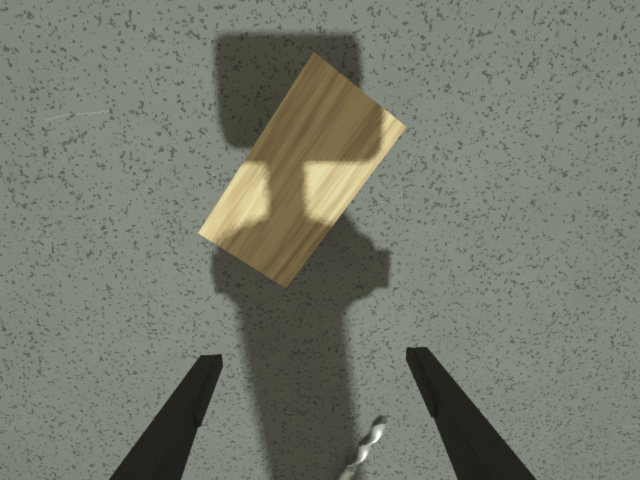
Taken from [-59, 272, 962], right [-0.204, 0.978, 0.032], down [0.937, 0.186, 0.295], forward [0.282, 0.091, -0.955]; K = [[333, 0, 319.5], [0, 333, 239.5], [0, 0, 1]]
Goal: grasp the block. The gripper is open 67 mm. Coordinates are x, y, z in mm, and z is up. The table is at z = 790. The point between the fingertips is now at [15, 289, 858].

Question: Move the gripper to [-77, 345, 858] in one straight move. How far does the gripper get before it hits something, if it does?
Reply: All the way

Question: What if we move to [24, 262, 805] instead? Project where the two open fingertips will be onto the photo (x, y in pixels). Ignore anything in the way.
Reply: [195, 299] and [324, 295]

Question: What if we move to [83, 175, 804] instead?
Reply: [22, 368] and [146, 364]

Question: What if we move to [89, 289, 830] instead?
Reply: [218, 445] and [350, 439]

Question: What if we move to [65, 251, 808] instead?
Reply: [162, 368] and [287, 363]

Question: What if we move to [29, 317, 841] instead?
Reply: [293, 370] and [447, 365]

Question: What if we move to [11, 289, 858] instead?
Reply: [224, 348] and [409, 342]

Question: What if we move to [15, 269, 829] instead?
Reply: [194, 311] and [346, 306]
